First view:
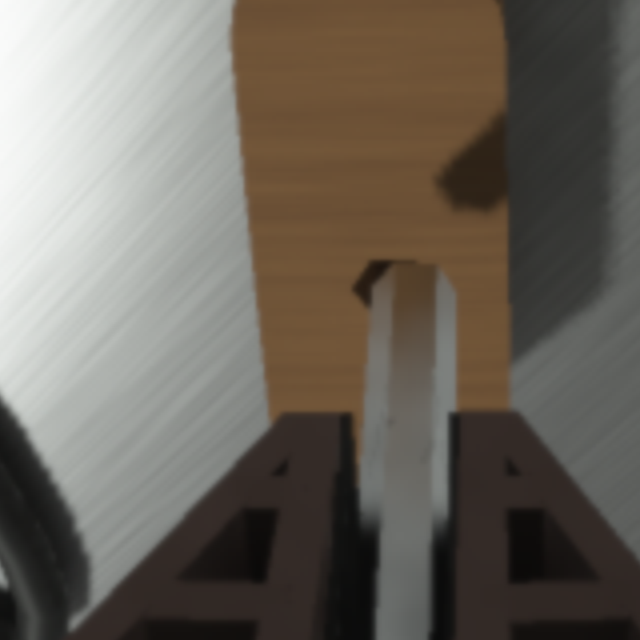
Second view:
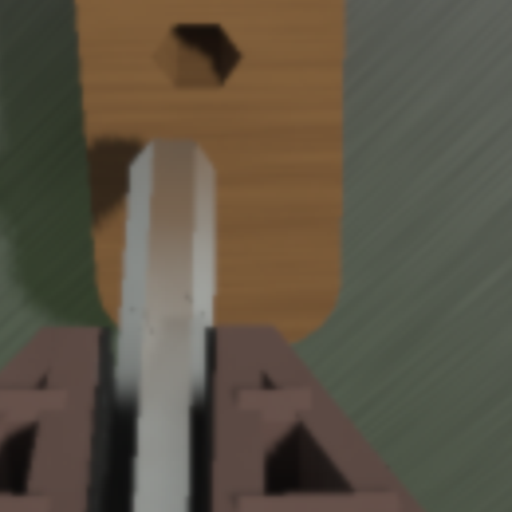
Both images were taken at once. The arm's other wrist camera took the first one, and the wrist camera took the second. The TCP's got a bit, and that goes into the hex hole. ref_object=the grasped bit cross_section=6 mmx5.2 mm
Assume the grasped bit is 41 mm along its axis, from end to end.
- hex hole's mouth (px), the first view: (395, 288)
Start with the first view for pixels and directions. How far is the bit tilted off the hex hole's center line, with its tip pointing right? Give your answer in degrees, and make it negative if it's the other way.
0
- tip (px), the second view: (172, 164)
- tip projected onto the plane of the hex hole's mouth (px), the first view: (416, 235)
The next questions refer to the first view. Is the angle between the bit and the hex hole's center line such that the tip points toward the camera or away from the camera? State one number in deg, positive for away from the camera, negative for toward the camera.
0
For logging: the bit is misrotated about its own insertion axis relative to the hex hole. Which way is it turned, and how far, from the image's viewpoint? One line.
clockwise 5 degrees
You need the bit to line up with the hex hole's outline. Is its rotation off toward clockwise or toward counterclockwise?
It's off toward clockwise.
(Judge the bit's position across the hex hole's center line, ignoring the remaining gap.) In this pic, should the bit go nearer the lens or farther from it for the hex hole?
Farther
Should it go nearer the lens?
No
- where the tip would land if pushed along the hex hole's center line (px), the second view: (175, 113)
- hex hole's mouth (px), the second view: (197, 56)
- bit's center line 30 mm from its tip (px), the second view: (161, 469)
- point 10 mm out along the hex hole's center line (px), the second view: (195, 139)
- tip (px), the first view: (414, 287)
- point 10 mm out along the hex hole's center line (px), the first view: (390, 375)
